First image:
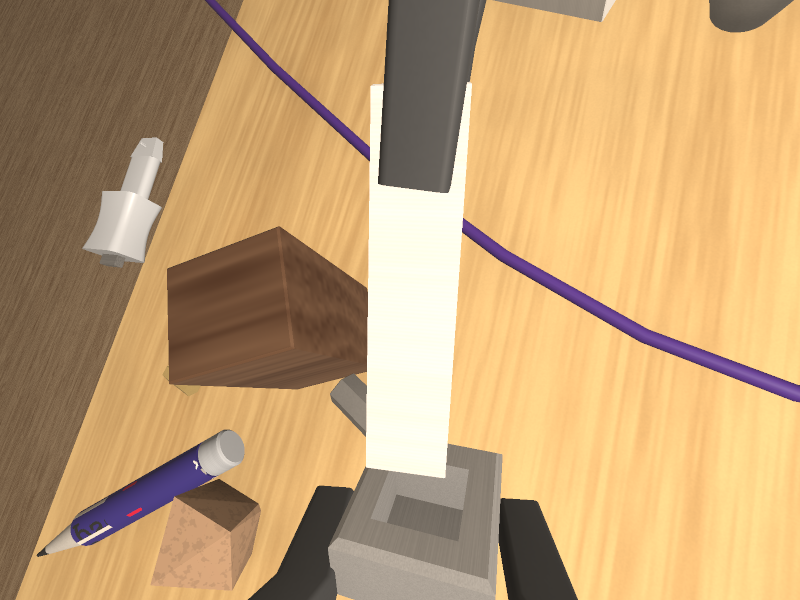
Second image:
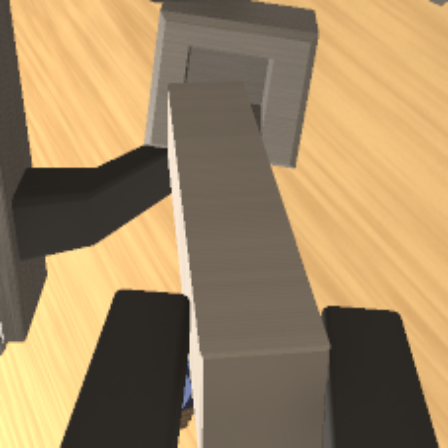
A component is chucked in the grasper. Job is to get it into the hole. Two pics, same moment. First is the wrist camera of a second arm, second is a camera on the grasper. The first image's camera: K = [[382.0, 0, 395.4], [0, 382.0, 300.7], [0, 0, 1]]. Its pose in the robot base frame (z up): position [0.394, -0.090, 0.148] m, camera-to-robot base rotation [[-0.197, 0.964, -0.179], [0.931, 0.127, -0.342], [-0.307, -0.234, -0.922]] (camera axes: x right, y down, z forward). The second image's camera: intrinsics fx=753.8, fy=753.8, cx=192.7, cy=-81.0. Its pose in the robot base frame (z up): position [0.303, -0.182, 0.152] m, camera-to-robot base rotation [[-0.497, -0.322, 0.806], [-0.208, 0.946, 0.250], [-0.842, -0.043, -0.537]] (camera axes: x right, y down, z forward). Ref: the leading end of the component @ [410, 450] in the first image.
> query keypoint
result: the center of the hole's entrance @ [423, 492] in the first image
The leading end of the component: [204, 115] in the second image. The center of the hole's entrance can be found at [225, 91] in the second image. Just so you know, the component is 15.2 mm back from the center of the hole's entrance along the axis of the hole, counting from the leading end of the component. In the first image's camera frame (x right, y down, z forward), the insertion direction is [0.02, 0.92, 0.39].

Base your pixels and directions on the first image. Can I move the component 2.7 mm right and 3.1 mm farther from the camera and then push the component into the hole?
No. Tilt the component's back end 2° left and 10° closer to the camera, pivoting on its tip. Turn it 7° clockwise, as seen from its back end. Then make that move, and push it straight in.
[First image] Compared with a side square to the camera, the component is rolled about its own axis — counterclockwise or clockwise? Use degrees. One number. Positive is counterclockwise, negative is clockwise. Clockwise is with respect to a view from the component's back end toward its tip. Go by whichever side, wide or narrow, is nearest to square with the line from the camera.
-6
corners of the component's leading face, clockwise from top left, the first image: [381, 426], [448, 434], [445, 479], [365, 468]
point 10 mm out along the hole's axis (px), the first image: [423, 458]
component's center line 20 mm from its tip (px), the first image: [414, 356]
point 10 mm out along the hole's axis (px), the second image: [223, 114]
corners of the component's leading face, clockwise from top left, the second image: [167, 82], [242, 79], [240, 146], [167, 150]
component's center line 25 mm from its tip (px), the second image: [220, 192]
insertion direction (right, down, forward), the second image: [0.09, -0.24, 0.97]
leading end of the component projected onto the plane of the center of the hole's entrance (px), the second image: [209, 80]
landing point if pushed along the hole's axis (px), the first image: [410, 504]
